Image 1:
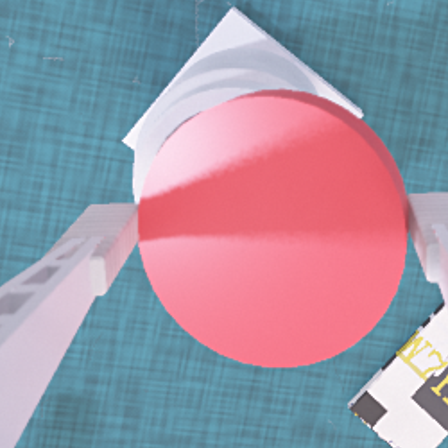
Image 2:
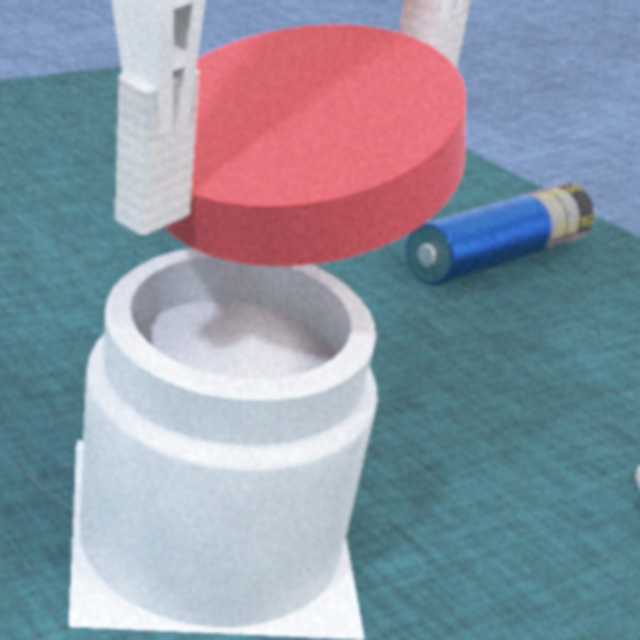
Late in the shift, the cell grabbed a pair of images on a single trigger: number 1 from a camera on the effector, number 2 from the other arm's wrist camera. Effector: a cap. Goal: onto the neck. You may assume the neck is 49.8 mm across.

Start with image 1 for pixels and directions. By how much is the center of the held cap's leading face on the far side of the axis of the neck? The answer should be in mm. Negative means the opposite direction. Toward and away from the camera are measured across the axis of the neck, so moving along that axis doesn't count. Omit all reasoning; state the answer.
-3.2
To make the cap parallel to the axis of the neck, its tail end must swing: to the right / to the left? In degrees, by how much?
right, 14°
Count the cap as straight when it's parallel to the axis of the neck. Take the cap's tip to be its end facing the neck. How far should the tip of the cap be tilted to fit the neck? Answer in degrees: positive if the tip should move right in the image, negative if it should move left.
-14°
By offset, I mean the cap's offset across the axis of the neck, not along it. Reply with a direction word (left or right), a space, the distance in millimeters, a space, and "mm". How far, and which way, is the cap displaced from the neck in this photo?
right 12.6 mm
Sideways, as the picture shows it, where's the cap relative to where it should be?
Too far right
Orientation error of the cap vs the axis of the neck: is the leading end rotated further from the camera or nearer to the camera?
further
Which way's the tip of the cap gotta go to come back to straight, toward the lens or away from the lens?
Toward
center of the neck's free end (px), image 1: (231, 184)
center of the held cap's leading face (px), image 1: (282, 214)
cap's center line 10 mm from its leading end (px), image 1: (270, 229)
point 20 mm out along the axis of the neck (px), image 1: (224, 215)
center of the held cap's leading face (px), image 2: (303, 169)
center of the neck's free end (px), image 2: (240, 313)
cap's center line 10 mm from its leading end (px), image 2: (298, 120)
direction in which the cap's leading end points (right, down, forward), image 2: [0.19, 0.66, 0.72]
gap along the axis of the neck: 24.5 mm
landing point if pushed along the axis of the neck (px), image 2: (283, 288)
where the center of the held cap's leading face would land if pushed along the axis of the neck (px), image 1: (282, 176)
